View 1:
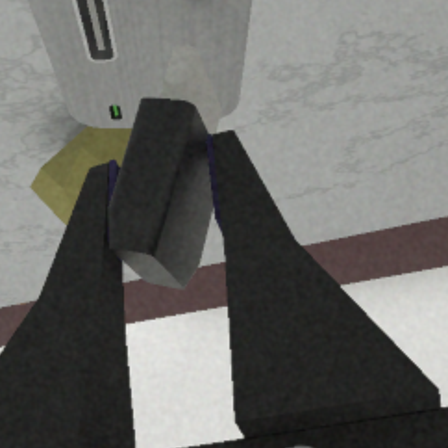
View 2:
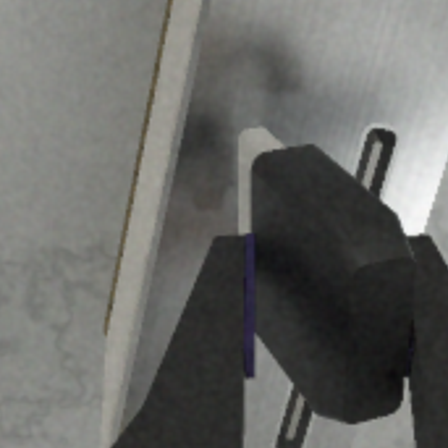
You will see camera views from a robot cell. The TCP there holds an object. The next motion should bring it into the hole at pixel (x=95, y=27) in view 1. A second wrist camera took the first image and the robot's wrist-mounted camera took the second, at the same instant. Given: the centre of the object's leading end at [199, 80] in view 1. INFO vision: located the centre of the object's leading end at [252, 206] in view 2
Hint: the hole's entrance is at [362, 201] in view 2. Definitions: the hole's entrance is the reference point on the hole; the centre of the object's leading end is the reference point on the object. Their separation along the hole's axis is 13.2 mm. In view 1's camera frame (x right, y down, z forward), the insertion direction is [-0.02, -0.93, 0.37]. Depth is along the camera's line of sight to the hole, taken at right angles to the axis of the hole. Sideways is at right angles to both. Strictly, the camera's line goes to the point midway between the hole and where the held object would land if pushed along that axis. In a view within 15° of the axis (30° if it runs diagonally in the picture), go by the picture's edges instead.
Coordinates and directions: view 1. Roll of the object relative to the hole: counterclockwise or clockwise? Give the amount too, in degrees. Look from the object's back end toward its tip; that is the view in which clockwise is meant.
counterclockwise, 14°
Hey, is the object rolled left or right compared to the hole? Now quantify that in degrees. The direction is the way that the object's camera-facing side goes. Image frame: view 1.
left, 14°
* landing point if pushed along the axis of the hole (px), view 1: [195, 23]
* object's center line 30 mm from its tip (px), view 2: [343, 305]
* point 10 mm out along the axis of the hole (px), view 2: [375, 225]
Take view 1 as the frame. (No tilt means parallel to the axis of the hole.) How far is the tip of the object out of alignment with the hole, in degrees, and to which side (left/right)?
17 degrees, right
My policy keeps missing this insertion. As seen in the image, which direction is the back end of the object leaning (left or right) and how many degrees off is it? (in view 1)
Left, 17 degrees
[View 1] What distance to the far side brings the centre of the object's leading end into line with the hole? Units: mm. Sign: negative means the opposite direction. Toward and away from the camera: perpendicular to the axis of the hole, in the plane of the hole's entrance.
+0.1
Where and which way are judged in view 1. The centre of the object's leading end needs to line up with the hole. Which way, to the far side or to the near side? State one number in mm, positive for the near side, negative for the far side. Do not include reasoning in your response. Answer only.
-0.1
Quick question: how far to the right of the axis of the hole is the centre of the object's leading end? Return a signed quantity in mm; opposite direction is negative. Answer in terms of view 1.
+20.5
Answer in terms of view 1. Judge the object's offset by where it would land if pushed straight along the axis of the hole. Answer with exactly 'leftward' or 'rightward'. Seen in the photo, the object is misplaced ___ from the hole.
rightward
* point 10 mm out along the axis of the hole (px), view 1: [96, 70]
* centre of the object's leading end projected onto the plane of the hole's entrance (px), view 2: [243, 174]
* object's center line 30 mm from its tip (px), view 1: [161, 222]
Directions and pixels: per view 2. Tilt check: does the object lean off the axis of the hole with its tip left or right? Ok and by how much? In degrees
left, 14°
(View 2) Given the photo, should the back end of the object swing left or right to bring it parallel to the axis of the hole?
left
